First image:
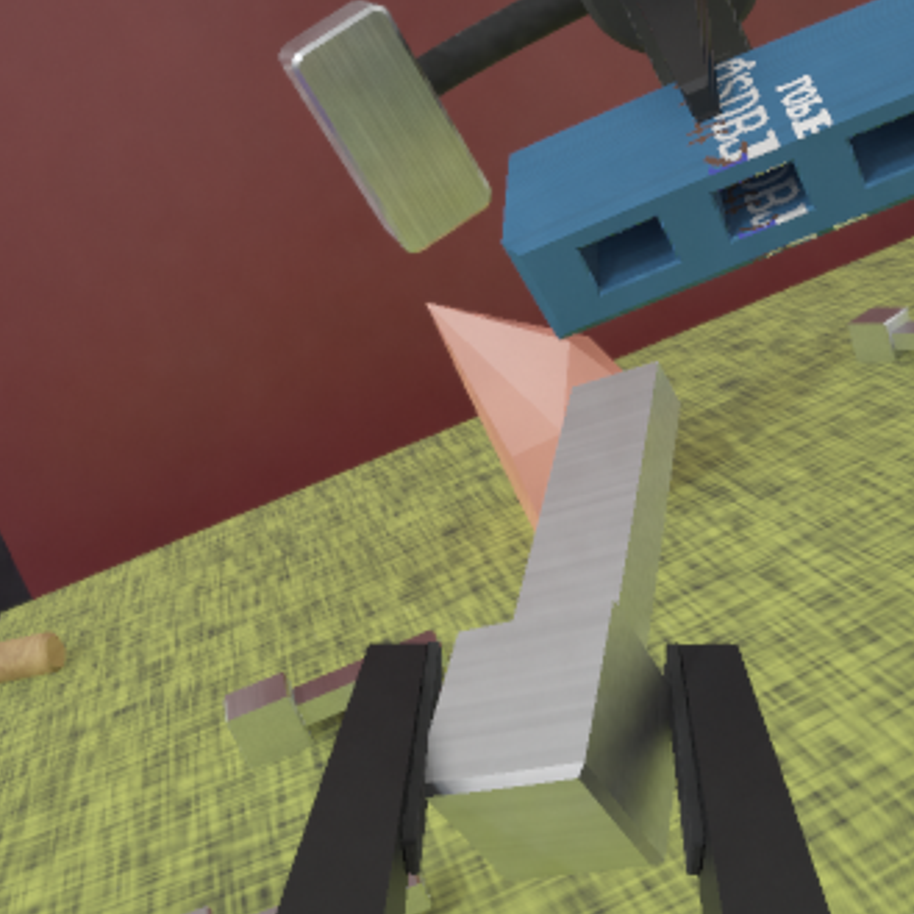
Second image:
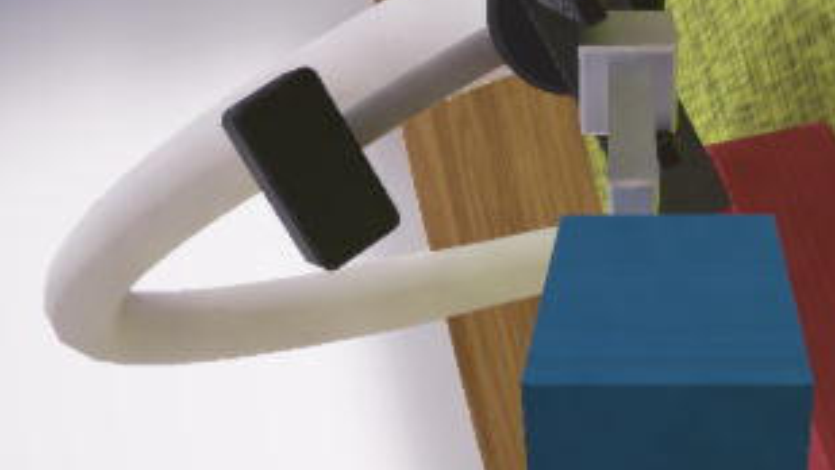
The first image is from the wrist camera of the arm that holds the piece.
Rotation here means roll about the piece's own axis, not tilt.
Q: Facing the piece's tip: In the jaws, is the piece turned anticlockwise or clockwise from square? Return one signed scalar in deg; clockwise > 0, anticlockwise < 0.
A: 27
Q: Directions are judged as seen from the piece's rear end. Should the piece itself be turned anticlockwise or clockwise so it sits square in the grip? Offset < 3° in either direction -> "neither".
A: clockwise
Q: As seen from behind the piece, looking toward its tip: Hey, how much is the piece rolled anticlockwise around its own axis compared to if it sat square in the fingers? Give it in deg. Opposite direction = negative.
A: 27
